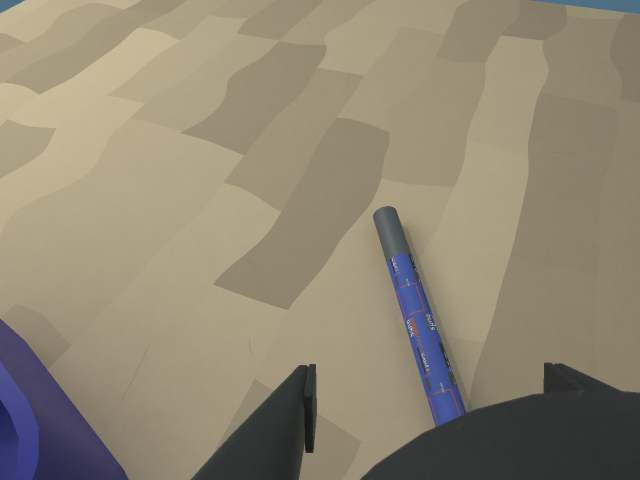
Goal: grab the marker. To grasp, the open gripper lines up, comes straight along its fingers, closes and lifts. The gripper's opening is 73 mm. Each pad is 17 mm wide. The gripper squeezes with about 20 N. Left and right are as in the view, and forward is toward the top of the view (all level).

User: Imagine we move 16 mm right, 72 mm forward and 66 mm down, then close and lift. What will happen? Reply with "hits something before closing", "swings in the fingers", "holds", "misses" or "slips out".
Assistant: slips out

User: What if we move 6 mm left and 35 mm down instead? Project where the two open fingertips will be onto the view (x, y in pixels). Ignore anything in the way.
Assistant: (303, 424) and (495, 424)

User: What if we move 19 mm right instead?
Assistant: (374, 387) and (602, 386)

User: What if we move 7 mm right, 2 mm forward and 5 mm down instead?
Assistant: (338, 388) and (558, 387)

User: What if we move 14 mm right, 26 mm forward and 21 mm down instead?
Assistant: (353, 346) and (540, 345)

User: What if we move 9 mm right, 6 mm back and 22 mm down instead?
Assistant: (345, 430) and (554, 429)

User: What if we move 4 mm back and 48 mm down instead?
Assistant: (321, 444) and (505, 444)

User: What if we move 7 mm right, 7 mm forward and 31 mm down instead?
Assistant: (339, 402) and (529, 401)

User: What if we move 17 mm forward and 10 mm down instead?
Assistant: (318, 354) and (518, 353)
